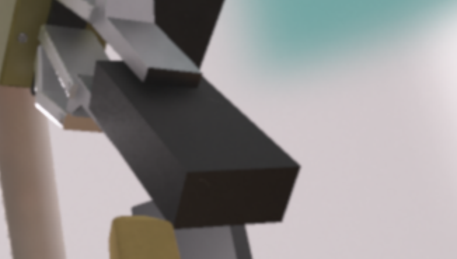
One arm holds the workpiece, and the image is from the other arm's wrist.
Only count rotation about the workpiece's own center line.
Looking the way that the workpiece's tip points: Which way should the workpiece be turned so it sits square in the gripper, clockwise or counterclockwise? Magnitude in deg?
7.3° counterclockwise
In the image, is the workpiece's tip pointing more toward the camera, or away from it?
toward
